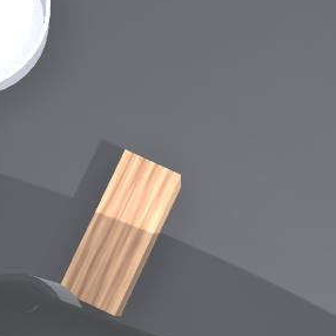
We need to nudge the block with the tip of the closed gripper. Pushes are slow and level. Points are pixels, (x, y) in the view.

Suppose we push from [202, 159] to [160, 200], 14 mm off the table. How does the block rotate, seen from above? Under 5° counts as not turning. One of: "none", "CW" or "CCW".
none
